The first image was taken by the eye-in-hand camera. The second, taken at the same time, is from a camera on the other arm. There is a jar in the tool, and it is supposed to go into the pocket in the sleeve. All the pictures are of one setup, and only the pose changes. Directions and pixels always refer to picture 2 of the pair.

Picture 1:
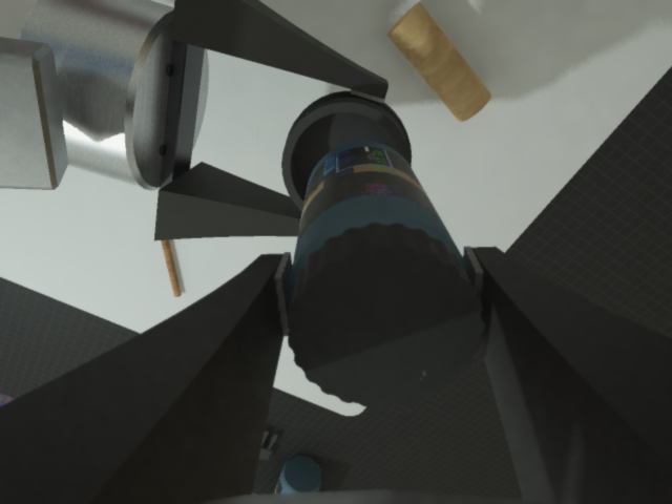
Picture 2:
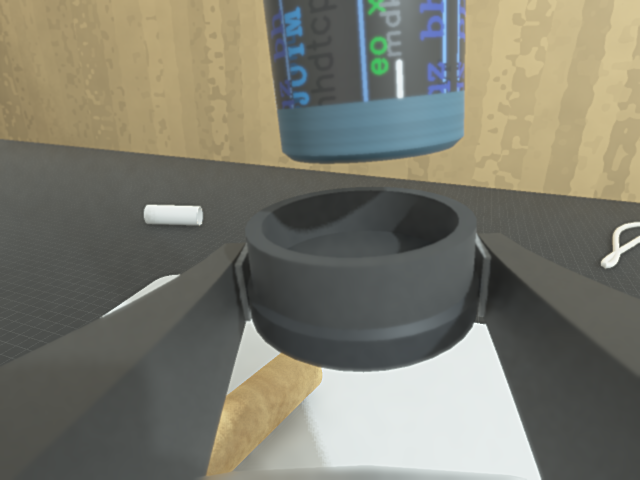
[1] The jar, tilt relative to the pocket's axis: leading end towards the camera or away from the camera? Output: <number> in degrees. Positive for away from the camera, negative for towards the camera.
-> -3.6
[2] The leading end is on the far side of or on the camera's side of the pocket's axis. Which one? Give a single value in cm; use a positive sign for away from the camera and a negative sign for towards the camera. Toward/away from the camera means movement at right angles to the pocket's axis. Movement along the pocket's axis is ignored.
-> 0.85
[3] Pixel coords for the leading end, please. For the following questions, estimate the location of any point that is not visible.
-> (370, 149)
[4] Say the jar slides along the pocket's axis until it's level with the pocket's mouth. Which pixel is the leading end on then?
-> (372, 205)
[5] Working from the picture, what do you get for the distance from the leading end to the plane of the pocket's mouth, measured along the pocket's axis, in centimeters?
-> 1.44 cm

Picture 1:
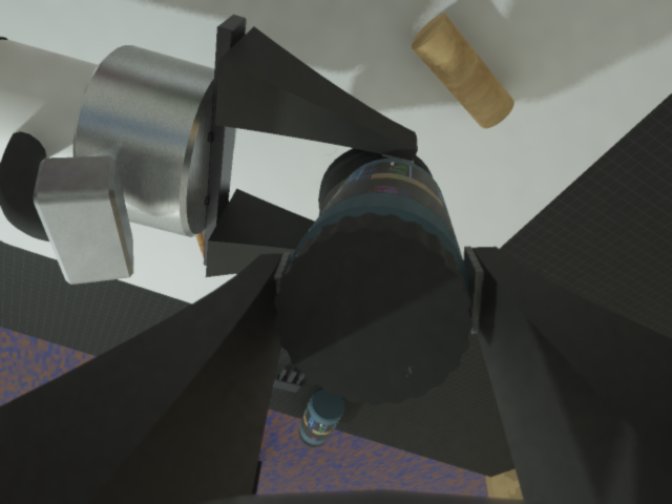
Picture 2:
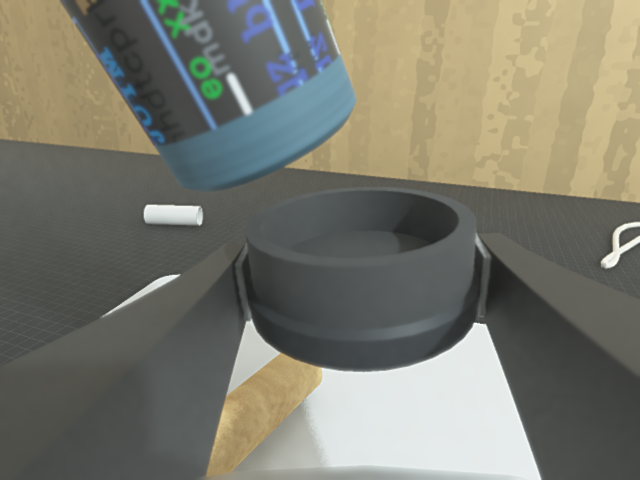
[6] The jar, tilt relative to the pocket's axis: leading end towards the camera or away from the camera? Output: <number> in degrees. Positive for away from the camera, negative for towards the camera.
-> 8.7
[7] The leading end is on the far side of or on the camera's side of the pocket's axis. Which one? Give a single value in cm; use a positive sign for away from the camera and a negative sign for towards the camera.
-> 0.09
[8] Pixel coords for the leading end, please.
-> (269, 143)
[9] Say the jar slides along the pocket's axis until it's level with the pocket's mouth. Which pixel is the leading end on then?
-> (278, 221)
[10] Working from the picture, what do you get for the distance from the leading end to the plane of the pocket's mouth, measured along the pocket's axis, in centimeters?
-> 1.88 cm

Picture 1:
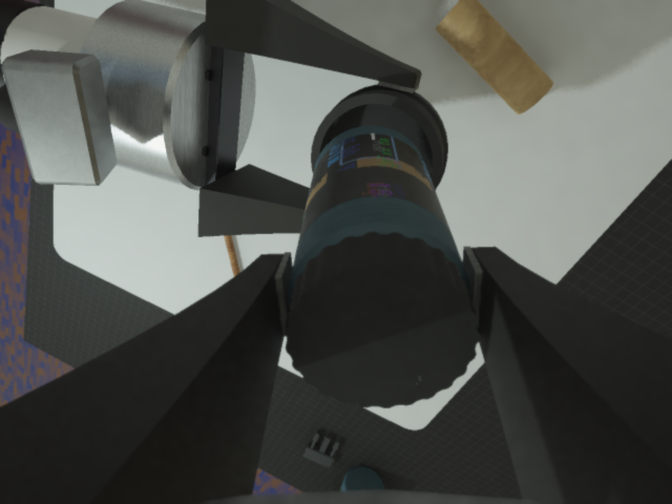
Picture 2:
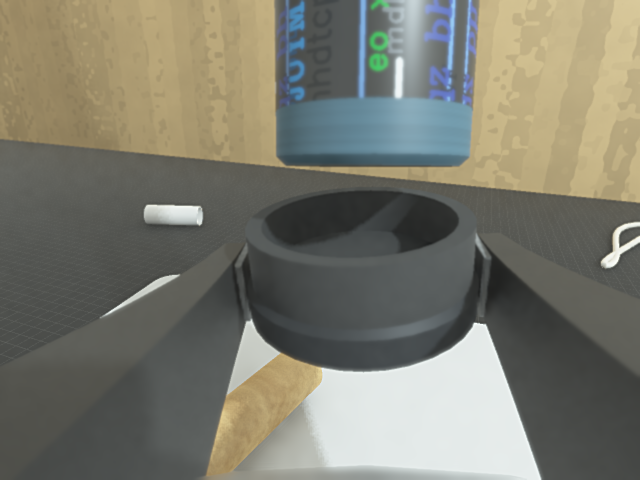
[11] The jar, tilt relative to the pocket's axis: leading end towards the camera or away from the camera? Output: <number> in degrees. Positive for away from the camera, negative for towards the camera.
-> -13.4
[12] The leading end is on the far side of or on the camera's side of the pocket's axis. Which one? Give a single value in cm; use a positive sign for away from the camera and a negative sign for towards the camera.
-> 0.11
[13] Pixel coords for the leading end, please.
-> (370, 166)
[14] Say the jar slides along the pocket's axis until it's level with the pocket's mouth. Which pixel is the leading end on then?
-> (371, 215)
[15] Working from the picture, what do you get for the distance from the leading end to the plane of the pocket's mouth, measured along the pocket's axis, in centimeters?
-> 1.20 cm

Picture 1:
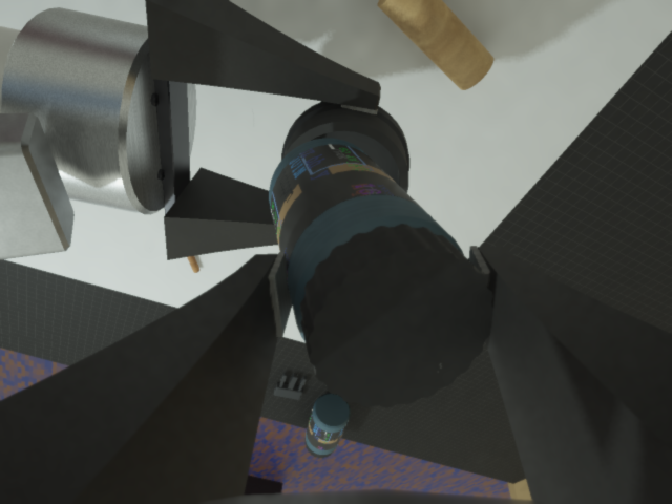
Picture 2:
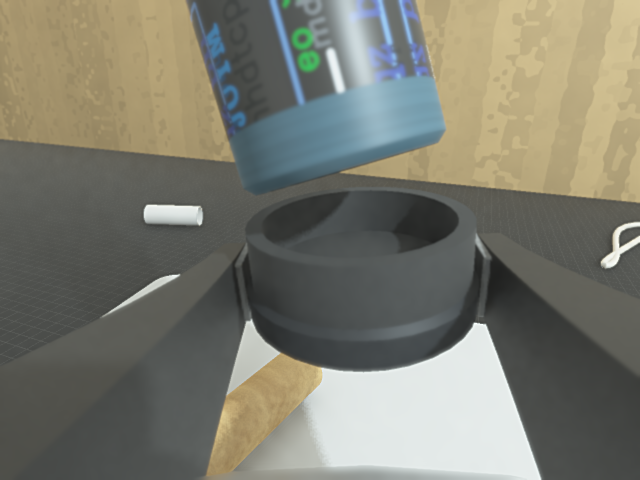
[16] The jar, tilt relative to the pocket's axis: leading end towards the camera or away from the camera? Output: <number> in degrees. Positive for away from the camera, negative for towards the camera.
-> -13.4
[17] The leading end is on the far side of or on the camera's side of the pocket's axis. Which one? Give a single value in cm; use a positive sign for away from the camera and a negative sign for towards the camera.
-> -0.74
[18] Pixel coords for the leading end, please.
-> (344, 169)
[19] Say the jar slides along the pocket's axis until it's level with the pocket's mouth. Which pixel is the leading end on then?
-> (347, 228)
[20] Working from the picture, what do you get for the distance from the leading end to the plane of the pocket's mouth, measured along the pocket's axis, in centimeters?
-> 1.34 cm
